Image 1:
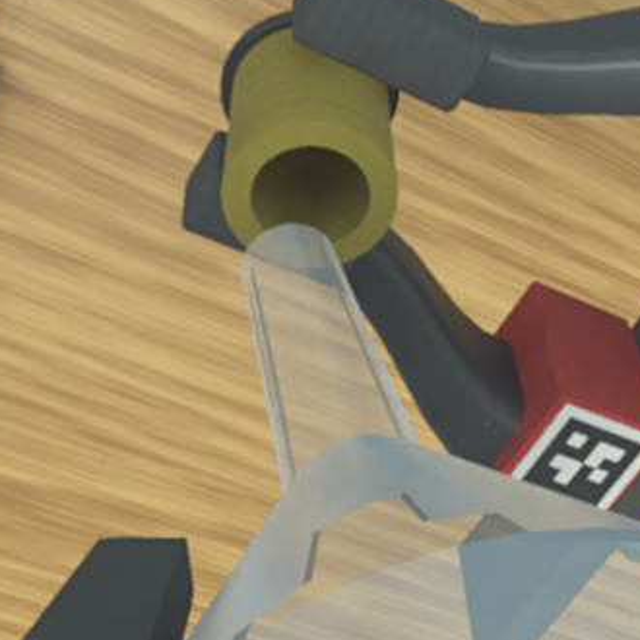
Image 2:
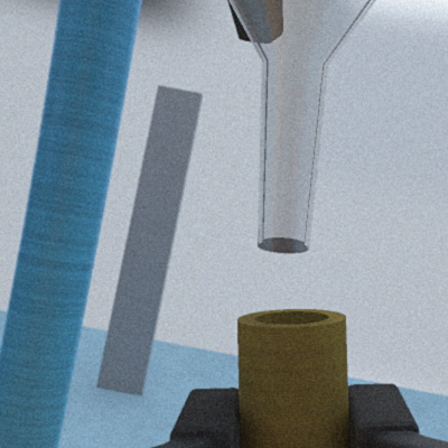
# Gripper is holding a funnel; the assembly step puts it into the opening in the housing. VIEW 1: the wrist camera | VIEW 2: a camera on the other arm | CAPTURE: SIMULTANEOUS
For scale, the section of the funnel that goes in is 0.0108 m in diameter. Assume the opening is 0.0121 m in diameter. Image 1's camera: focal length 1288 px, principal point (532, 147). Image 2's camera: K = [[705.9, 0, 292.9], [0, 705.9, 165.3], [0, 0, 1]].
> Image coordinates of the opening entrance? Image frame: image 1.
(310, 197)
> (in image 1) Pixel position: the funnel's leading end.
(287, 262)
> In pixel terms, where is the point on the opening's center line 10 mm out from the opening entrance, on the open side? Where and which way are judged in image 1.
(310, 253)
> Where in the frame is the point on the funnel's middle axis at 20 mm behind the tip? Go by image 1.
(331, 401)
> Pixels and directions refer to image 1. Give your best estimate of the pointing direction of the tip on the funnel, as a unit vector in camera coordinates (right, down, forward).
[-0.33, -0.49, 0.81]
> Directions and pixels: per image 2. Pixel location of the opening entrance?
(291, 317)
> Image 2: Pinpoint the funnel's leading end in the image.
(283, 247)
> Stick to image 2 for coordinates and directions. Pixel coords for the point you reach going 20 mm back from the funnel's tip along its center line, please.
(291, 126)
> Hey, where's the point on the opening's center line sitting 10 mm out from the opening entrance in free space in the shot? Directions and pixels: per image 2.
(290, 255)
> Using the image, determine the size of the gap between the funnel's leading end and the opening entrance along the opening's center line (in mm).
11.3
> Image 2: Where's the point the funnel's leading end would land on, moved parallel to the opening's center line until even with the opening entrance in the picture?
(285, 315)
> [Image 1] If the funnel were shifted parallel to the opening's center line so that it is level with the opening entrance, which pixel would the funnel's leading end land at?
(289, 198)
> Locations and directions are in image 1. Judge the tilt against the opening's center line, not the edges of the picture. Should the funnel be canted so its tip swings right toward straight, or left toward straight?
Right
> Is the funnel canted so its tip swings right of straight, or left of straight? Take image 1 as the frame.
Left
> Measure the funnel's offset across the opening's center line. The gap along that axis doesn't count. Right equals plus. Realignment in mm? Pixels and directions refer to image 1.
2.1 mm
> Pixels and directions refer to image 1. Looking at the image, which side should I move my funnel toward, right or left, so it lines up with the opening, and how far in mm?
Right, 2.1 mm
